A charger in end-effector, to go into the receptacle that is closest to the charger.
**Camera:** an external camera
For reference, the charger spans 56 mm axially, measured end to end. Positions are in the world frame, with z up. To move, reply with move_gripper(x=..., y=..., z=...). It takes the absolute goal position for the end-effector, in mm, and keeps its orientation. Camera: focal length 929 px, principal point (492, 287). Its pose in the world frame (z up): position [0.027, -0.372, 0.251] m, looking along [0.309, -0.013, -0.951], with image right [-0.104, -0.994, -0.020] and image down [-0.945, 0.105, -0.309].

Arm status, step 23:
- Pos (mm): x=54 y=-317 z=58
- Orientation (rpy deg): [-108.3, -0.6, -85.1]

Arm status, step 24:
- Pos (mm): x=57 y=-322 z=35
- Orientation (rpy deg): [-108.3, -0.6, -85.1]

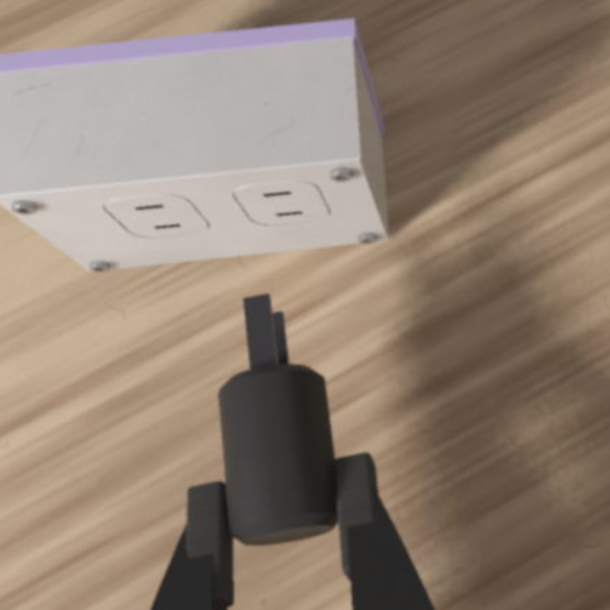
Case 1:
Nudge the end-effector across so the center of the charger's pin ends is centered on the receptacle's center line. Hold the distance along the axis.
move_gripper(x=57, y=-328, z=35)
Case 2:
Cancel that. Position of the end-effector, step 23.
x=54 y=-317 z=58
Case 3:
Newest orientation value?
[-108.3, -0.6, -85.1]
